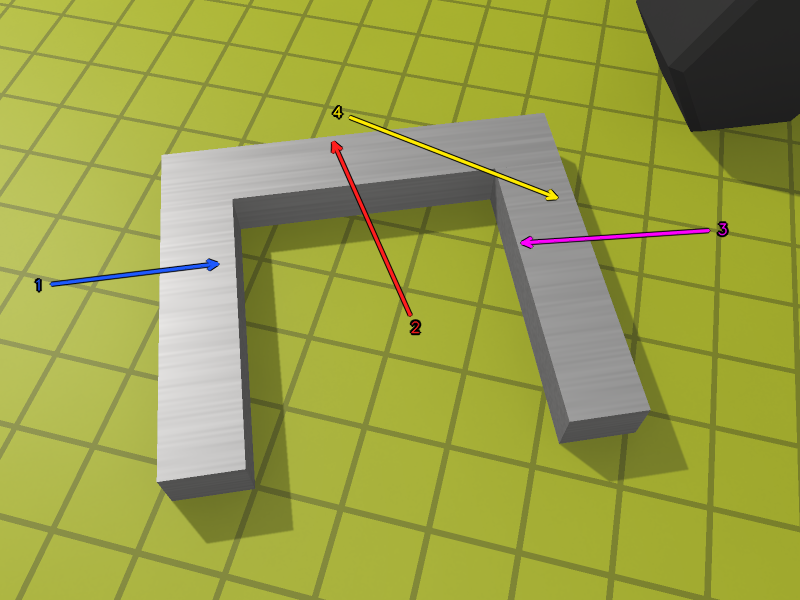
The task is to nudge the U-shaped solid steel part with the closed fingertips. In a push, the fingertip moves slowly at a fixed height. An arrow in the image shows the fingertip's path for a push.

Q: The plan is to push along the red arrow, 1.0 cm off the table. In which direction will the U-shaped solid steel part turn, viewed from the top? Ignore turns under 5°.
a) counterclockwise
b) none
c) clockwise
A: b
